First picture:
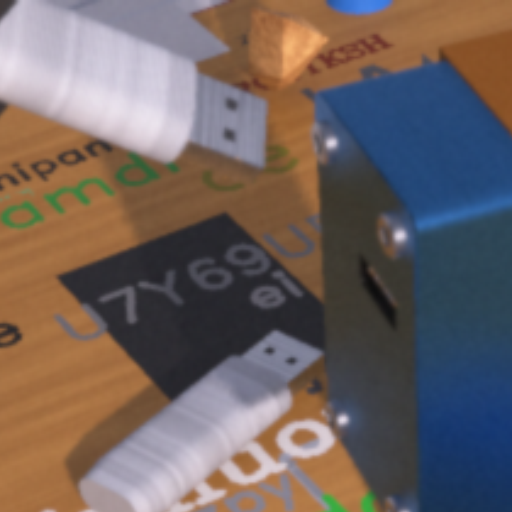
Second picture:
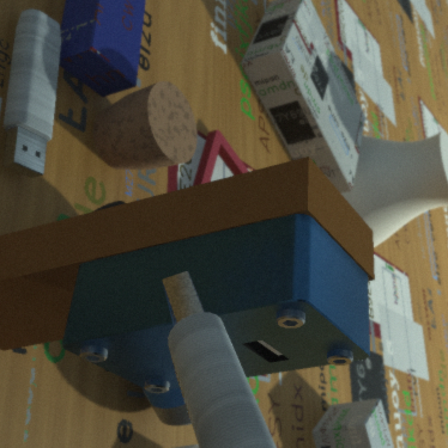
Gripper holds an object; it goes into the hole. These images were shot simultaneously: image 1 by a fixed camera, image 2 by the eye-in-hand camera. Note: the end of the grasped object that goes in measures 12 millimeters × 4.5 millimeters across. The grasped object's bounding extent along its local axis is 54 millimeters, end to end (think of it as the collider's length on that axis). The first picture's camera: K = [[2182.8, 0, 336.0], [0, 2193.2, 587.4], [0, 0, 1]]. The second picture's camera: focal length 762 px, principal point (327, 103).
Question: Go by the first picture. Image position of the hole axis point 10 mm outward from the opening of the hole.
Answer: (304, 311)
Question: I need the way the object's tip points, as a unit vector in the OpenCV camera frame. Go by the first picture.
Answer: [0.86, 0.26, 0.44]
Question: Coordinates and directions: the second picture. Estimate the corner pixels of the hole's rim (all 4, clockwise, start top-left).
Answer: (241, 343), (261, 340), (289, 359), (269, 362)
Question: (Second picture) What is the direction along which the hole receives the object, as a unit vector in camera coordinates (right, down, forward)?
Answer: [0.00, -0.79, 0.61]
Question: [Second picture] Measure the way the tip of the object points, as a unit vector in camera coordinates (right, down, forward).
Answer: [-0.39, -0.43, 0.82]
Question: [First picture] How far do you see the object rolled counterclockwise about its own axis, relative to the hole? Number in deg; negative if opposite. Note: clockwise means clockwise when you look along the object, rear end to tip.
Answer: -25
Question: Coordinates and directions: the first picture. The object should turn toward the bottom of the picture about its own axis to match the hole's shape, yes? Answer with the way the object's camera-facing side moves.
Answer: no
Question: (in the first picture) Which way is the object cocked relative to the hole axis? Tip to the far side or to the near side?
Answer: far side
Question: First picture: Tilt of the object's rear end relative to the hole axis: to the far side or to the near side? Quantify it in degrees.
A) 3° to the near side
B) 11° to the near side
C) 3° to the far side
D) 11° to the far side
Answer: B
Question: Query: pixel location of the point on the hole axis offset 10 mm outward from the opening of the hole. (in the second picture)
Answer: (263, 401)
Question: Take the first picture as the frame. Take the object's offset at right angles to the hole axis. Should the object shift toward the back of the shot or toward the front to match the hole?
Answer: Toward the front
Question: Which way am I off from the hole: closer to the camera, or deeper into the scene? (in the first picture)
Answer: Deeper into the scene.
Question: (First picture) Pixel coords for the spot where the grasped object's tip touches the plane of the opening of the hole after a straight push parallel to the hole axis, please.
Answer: (280, 138)
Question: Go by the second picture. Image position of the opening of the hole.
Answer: (266, 351)
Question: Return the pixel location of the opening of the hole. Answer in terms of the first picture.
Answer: (377, 292)
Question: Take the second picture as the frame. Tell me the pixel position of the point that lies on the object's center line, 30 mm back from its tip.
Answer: (232, 438)
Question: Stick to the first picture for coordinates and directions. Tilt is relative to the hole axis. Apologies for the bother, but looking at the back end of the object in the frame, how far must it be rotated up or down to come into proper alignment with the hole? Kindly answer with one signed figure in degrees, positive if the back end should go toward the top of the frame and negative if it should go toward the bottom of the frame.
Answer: -32°
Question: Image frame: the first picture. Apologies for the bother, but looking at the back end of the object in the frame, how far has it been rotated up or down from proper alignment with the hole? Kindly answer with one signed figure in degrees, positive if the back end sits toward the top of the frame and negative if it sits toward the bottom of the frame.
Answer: +32°
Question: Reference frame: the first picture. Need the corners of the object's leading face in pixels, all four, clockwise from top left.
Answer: (268, 100), (265, 169), (249, 187), (253, 118)
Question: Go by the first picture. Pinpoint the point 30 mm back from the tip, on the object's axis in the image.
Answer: (59, 64)
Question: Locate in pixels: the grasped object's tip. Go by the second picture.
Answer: (181, 300)
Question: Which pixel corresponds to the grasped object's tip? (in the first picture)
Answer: (259, 143)
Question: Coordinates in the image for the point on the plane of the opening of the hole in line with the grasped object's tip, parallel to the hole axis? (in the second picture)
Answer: (183, 283)
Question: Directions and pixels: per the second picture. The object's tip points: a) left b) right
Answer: a
